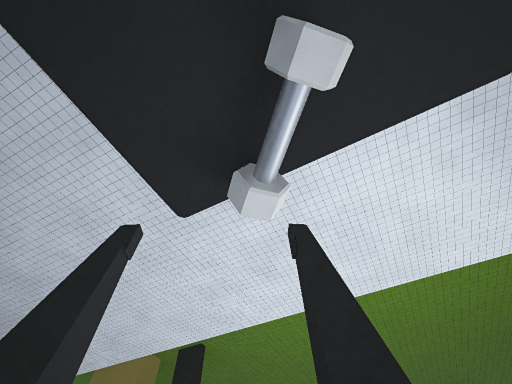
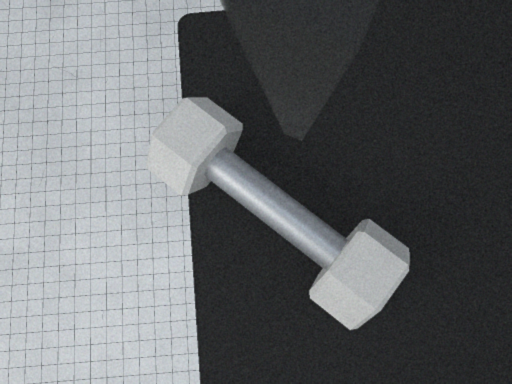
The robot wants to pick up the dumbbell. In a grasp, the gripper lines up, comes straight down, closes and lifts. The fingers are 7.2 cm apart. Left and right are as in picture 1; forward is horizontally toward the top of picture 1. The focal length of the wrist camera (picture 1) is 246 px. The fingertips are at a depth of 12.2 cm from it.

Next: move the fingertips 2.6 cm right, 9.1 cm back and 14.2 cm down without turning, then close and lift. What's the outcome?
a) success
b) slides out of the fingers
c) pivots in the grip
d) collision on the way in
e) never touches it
b

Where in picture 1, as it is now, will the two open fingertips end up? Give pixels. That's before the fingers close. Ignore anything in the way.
[227, 201] and [288, 201]

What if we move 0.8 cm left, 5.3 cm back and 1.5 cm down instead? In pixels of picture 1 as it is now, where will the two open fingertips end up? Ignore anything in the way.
[159, 272] and [267, 271]

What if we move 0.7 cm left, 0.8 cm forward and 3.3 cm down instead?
[146, 180] and [269, 181]

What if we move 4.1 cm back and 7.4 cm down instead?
[186, 203] and [272, 203]

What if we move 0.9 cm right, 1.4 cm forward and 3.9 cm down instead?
[174, 166] and [295, 166]
